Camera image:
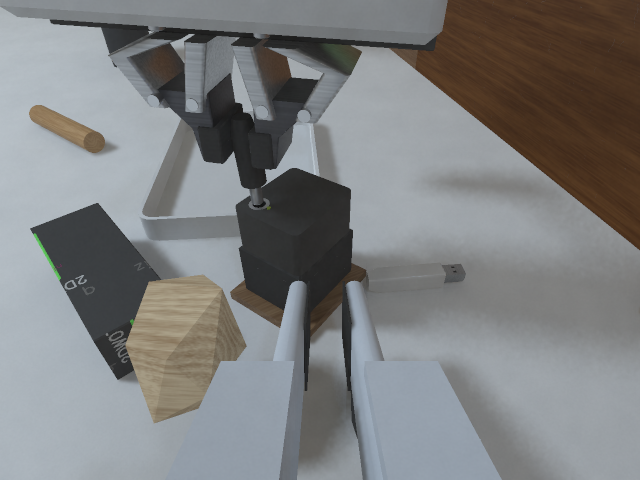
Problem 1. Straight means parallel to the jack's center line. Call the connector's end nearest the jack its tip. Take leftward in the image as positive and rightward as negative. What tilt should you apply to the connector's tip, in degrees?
3°

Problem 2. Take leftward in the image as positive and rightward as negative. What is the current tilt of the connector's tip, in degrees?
-3°

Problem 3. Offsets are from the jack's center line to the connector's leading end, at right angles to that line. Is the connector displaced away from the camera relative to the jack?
No

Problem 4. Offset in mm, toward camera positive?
2.1 mm

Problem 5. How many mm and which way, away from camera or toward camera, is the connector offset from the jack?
2.1 mm toward the camera.
